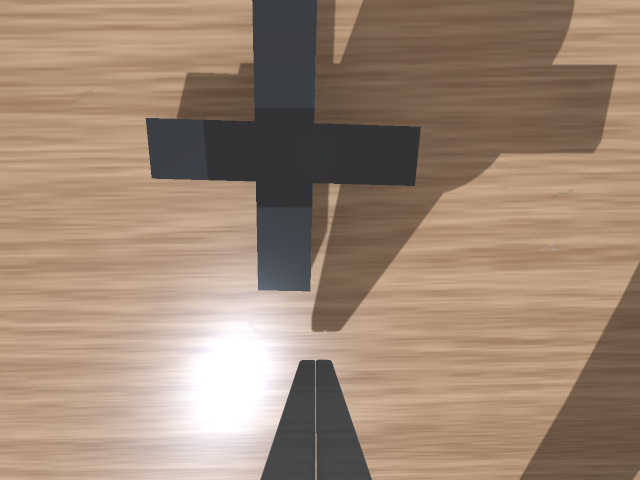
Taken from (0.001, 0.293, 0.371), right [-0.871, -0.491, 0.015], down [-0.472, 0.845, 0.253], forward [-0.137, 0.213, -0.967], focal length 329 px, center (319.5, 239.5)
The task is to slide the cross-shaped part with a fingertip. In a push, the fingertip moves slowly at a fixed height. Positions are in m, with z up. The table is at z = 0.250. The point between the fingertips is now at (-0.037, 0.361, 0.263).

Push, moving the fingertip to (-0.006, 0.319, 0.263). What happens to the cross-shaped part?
It slides along with almost no turn.

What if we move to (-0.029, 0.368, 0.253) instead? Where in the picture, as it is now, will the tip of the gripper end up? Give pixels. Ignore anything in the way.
(290, 357)
